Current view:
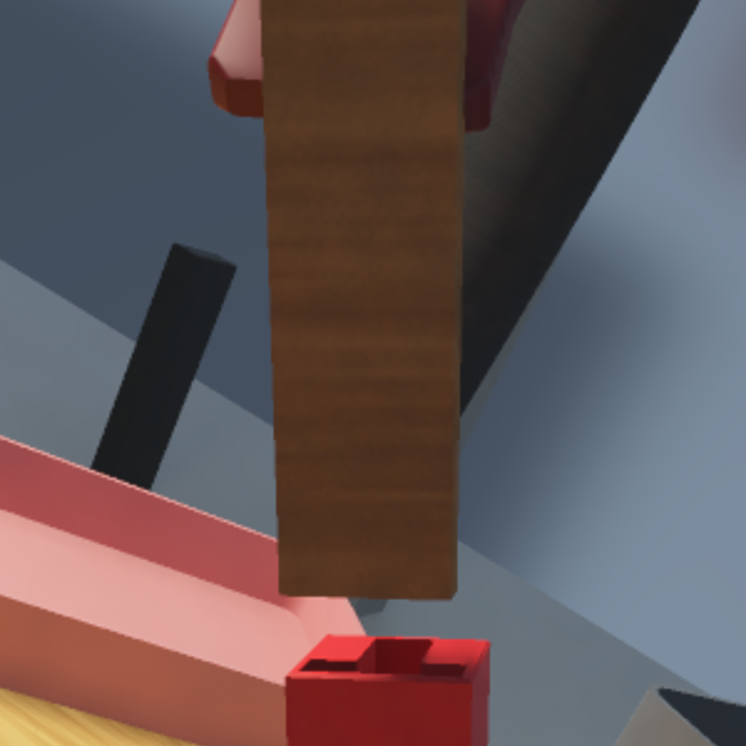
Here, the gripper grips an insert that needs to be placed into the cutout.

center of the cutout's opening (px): [393, 655]
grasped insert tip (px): [379, 582]
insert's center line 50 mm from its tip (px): [376, 44]
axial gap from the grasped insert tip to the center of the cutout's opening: 9.6 mm
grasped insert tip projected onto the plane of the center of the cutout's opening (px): [379, 670]

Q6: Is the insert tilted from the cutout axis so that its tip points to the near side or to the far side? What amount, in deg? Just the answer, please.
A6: 0°

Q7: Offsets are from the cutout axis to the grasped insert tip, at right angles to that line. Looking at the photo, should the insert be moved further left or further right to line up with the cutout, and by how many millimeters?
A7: Further right, 1.5 mm

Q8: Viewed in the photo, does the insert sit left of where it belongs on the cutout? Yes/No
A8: Yes

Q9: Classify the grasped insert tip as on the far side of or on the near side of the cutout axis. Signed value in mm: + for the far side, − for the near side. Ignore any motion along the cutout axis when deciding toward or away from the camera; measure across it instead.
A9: -7.3

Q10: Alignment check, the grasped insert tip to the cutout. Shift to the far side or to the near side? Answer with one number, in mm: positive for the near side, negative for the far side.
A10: -7.3

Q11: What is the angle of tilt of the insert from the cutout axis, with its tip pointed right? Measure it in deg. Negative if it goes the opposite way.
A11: 0
